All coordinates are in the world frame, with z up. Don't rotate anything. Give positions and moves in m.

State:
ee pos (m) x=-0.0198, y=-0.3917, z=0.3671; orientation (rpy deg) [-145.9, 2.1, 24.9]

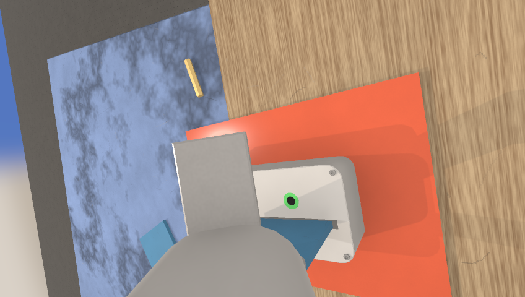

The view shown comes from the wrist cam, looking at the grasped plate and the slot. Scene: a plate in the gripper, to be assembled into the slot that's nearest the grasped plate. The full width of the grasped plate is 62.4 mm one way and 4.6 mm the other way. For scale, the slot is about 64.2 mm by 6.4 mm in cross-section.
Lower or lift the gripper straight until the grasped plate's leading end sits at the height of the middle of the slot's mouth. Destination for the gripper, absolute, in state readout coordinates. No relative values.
x=-0.0198, y=-0.3917, z=0.3631
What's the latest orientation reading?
[-145.9, 2.1, 24.9]
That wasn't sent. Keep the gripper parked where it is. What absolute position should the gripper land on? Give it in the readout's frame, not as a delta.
x=-0.0198, y=-0.3917, z=0.3671
